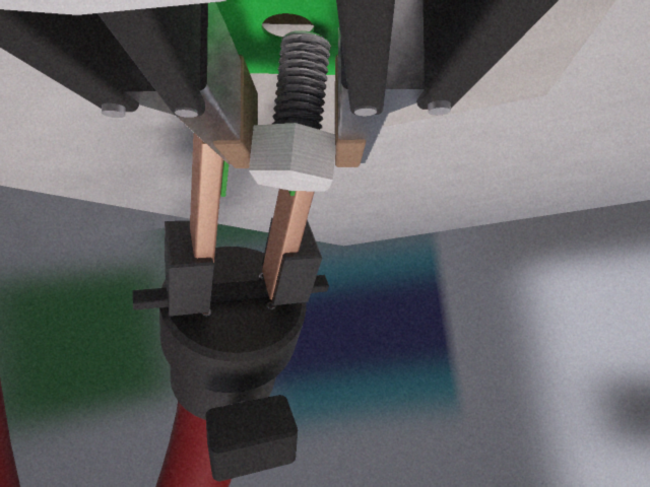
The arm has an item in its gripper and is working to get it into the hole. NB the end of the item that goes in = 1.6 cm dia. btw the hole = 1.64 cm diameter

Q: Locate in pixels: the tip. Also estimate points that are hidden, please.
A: [306, 42]
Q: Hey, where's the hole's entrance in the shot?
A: [287, 28]
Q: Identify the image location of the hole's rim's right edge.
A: [313, 29]
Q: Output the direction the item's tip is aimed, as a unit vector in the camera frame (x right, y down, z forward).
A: [0.10, -0.99, 0.04]
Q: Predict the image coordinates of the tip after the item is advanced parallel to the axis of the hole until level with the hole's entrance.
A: [306, 29]
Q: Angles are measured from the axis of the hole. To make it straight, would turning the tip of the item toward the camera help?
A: No
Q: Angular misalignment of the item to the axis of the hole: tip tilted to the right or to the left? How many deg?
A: right, 5.9°
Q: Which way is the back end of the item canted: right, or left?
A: It's canted left.
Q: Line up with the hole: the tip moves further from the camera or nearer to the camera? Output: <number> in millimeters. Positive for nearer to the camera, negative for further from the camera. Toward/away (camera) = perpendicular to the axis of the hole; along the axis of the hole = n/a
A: 0.5
